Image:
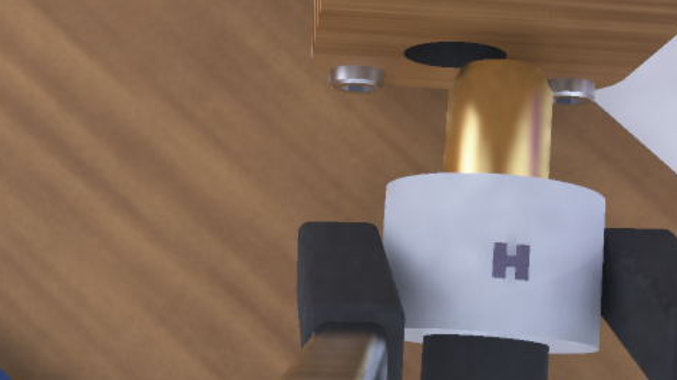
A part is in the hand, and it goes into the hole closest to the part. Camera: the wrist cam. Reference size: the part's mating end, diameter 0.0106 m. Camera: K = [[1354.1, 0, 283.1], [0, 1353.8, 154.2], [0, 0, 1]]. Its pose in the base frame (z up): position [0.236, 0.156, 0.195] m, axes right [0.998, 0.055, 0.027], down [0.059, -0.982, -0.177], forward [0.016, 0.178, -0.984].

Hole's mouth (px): [454, 55]

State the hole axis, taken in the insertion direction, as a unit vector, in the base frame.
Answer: [0.00, 1.00, 0.00]

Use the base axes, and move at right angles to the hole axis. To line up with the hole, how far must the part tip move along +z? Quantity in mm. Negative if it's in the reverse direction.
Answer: -4.6
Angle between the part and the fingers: 66 deg
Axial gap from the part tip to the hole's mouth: 2.6 mm
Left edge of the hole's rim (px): [403, 54]
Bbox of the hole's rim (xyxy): [403, 41, 506, 67]

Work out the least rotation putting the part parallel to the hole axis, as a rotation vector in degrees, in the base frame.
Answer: [2, 0, 2]
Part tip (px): [501, 70]

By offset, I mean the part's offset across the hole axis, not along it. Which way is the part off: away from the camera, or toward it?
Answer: toward

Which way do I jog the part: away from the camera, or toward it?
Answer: away
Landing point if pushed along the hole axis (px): [502, 46]

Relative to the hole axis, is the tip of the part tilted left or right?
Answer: Right
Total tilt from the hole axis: 3 deg
